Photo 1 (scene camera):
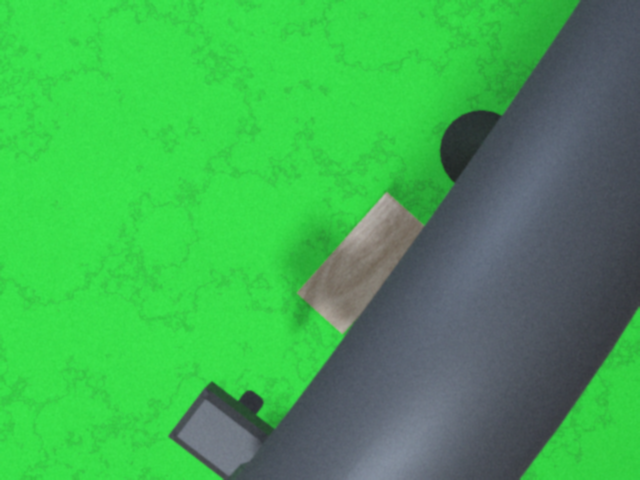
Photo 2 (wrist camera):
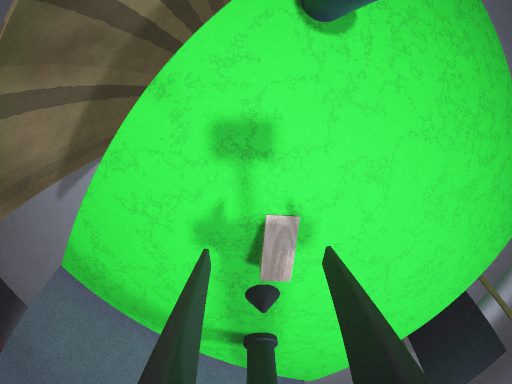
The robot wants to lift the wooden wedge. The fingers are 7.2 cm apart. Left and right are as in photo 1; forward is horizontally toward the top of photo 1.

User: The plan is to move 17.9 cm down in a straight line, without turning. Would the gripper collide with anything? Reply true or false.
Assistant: true
